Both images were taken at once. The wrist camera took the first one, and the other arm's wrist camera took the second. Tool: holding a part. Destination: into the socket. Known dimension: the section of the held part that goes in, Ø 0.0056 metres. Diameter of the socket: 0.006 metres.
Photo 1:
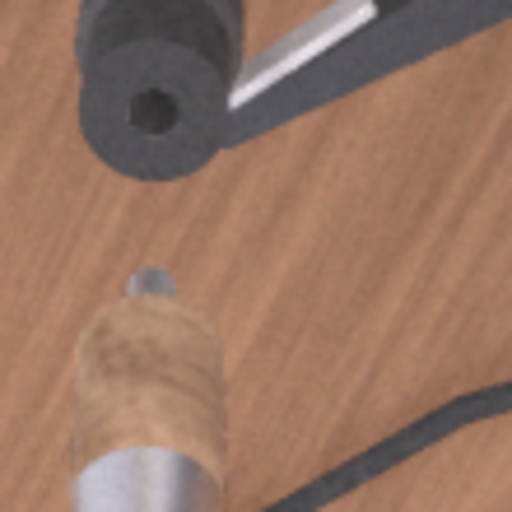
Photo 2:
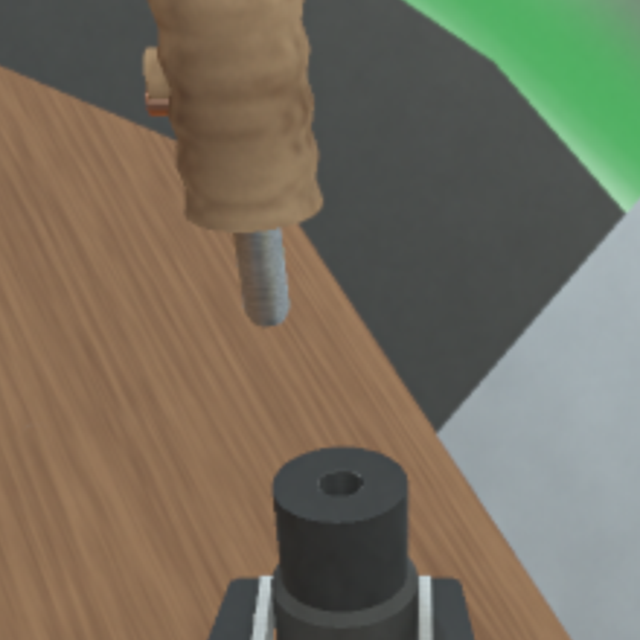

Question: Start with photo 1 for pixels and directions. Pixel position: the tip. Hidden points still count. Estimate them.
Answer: (152, 282)

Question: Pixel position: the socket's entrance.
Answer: (154, 113)

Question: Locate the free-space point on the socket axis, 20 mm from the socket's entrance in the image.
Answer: (147, 201)

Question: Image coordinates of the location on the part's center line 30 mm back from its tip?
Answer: (148, 453)

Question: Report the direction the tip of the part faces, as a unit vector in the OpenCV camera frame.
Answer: [0.00, -0.73, 0.69]

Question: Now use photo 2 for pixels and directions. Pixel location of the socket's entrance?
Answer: (340, 482)

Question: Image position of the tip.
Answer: (268, 319)

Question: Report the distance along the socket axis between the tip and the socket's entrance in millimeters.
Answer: 20.7 mm

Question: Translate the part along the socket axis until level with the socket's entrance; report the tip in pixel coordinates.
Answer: (281, 461)

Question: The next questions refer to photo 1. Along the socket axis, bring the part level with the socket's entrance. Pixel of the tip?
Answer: (159, 187)

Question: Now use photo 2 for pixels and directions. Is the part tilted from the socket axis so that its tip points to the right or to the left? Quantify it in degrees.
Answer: Right, 2°

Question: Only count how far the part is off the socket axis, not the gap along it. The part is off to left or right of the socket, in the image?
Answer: Left

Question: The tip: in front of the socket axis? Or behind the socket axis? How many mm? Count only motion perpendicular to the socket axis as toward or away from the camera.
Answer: Behind, 6.0 mm

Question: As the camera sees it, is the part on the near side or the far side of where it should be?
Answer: the far side

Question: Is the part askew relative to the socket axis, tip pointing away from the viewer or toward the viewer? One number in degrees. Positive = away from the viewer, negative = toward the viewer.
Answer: 0
